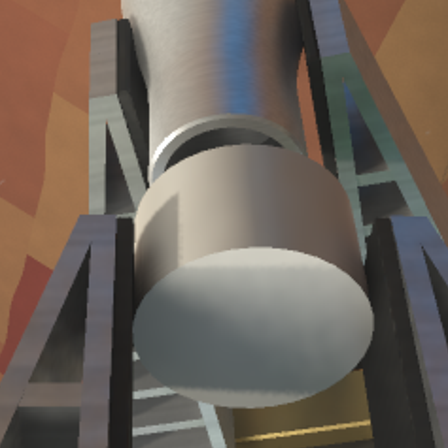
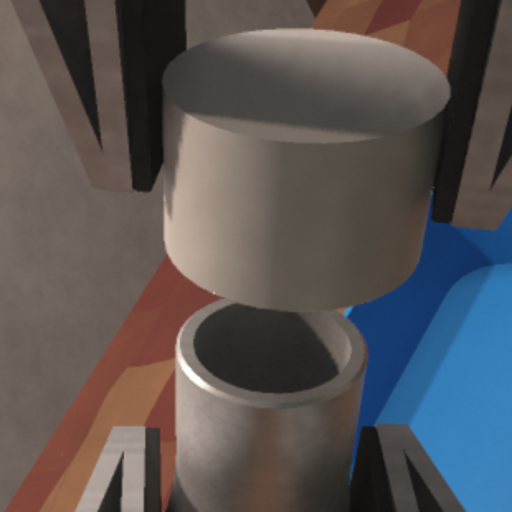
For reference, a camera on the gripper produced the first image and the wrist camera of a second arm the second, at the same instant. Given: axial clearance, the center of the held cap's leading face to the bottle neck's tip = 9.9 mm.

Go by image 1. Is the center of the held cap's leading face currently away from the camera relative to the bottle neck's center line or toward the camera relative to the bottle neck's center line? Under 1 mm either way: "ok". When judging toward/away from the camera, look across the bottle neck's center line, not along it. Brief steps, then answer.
Image 1: leading end at (243, 226), bottle neck at (229, 179)
Image 2: leading end at (291, 241), bottle neck at (271, 343)
Let g be the gap along the axis, d the offset away from image 1's camera, and s the offset to the right in image 1
s ≈ 1.1 mm
In image 1 it looks 5.0 mm out along the axis: 0.65 g + 0.76 d - 0.01 s = 5.0
In image 2 it looks 9.1 mm out along the axis: 0.8 g - 0.6 d + 0.01 s = 9.1
Solving: g = 9.9 mm, d = -1.9 mm
Final answer: toward
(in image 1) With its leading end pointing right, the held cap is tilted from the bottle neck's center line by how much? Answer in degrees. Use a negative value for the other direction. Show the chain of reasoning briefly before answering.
Leading end at (243, 226)
10 mm back along its center line: (249, 297)
If it were straight, that would be at (249, 297)
The difference has a component of 0.1 px left
At about 10.4 px/mm, that's 0.1 / 10.4 = 0.0 mm
Its rear end leans asin(0.0 / 10) = 0° that way
Final answer: 0
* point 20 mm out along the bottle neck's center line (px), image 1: (239, 312)
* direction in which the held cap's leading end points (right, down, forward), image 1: [0.00, -0.64, 0.77]
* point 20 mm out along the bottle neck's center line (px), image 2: (286, 143)
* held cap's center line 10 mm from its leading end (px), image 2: (300, 134)
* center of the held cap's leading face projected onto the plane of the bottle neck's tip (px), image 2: (283, 331)
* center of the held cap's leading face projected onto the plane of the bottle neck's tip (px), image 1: (238, 165)
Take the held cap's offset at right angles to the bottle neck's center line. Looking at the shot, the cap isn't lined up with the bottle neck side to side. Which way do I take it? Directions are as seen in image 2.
Left
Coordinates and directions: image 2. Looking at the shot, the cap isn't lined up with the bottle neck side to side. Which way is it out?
Right
